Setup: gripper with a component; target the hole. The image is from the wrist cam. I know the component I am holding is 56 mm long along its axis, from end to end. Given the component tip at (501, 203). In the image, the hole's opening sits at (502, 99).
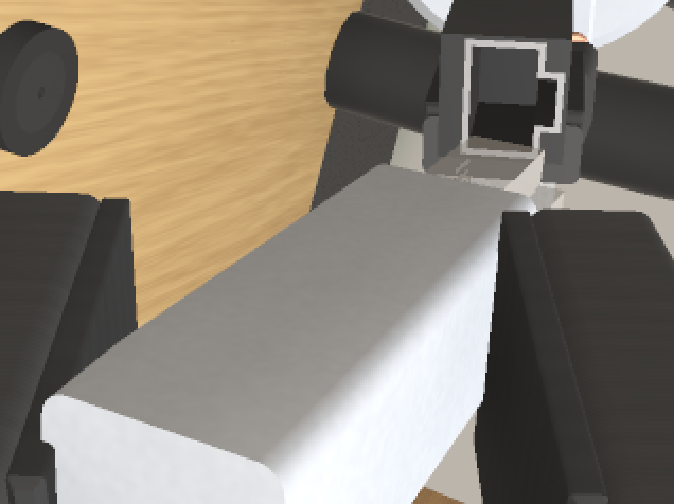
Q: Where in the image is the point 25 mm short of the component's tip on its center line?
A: (398, 305)
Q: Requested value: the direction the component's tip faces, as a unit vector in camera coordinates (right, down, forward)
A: [0.43, -0.25, 0.87]
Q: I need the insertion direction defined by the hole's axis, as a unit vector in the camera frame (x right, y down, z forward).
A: [0.21, -0.39, 0.89]
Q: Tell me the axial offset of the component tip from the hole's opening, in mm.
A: 27 mm
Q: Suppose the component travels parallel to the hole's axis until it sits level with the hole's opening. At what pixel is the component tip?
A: (517, 96)
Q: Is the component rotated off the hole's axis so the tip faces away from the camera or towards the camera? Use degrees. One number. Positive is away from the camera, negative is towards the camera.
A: +6
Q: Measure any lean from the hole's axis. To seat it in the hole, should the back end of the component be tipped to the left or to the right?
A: right
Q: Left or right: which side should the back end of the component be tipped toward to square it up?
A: Right
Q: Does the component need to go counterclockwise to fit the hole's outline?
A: Yes
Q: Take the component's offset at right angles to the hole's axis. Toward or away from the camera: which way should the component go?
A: Away from the camera
